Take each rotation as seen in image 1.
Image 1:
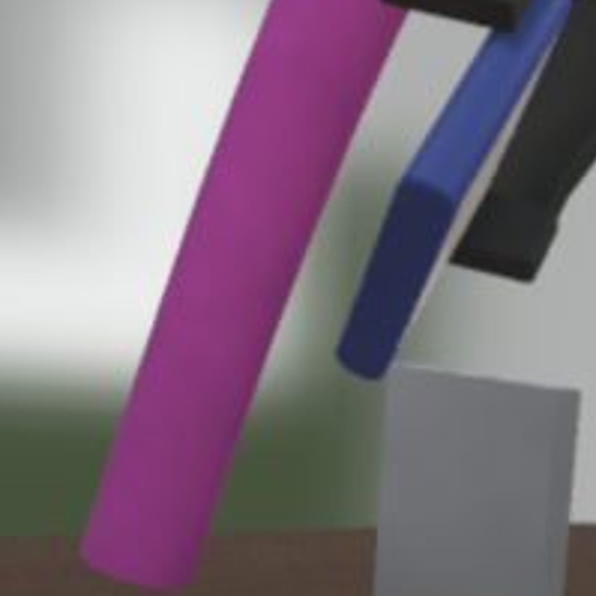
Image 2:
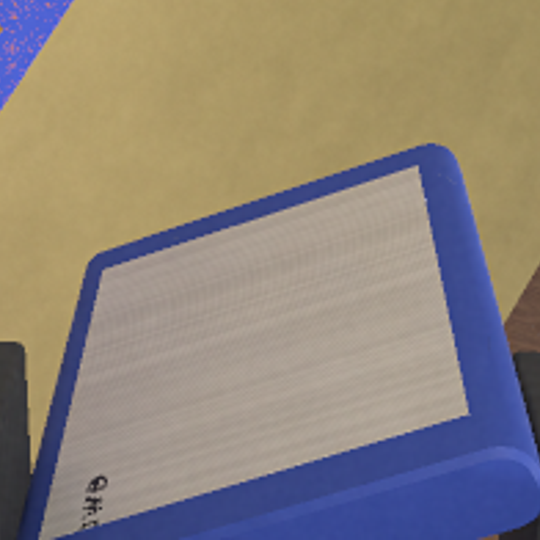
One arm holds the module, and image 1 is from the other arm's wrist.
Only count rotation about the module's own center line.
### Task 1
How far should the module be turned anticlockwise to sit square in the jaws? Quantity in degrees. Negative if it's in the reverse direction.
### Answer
22.5

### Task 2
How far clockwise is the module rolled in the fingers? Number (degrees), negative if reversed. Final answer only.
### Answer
22.5
